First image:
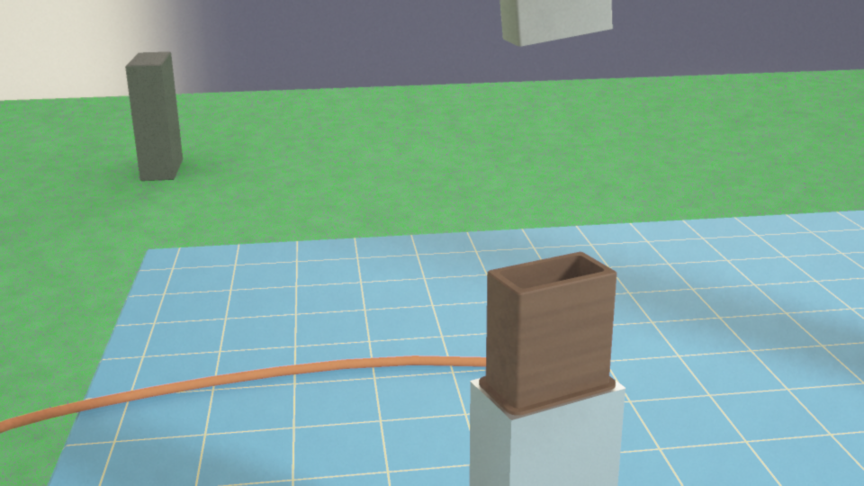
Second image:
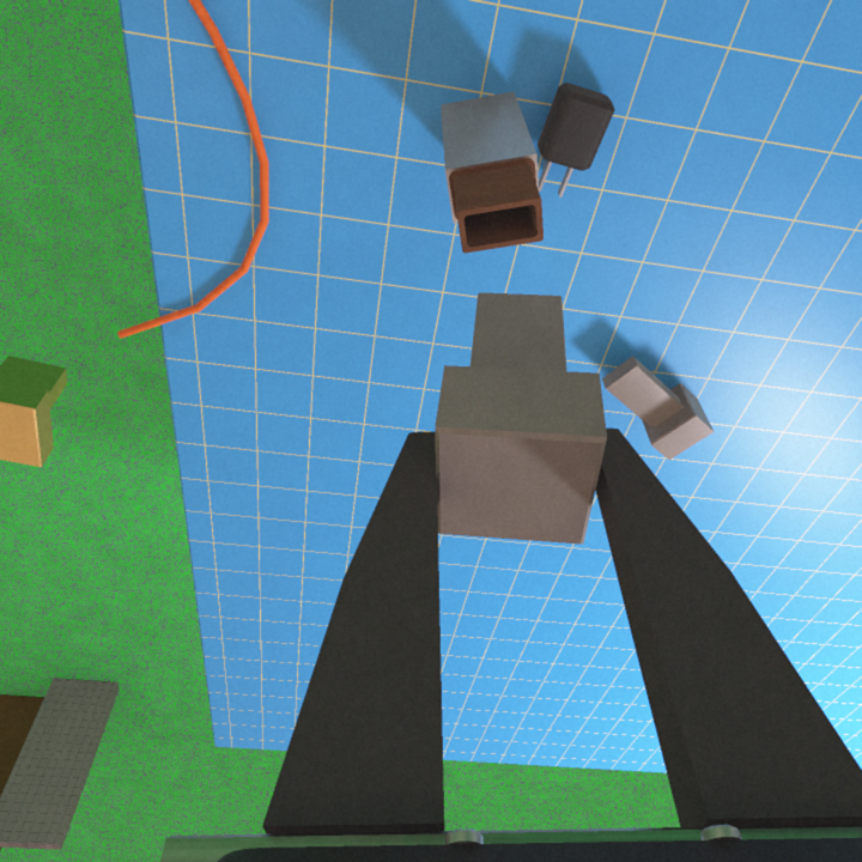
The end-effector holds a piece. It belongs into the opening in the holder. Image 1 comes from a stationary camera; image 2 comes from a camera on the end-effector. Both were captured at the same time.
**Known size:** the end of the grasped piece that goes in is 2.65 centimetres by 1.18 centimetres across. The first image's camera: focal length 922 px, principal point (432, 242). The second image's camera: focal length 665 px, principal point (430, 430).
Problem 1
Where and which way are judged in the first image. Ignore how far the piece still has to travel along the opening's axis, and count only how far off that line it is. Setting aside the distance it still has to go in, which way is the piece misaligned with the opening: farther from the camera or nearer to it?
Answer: Farther

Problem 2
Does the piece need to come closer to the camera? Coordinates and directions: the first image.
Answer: Yes.

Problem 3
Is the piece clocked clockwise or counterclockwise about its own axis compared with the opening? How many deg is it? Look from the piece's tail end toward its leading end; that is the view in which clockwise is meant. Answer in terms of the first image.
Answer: clockwise, 8°

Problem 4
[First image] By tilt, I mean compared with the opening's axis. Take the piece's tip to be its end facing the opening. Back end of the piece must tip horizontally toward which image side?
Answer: Right

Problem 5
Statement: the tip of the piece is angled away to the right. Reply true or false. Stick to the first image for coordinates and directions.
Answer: true

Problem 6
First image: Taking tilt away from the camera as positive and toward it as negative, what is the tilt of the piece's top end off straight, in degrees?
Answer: -4°

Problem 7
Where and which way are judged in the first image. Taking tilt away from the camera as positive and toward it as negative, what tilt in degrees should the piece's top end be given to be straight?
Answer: +4°
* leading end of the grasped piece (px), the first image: (557, 33)
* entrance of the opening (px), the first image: (551, 271)
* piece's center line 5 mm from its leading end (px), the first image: (556, 14)
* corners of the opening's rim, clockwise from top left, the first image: (497, 271), (579, 254), (606, 270), (521, 289)
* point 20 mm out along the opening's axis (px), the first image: (554, 205)
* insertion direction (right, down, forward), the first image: [0.01, 0.93, 0.37]
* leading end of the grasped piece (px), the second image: (518, 310)
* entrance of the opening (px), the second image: (500, 226)
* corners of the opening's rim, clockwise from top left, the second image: (463, 216), (535, 204), (537, 236), (467, 247)
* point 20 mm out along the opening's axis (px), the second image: (505, 249)
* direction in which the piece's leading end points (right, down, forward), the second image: [0.11, -0.68, 0.73]
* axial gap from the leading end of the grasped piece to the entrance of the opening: 66.7 mm
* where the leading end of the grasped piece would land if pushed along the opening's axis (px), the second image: (500, 221)
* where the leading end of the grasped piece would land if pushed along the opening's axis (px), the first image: (547, 268)
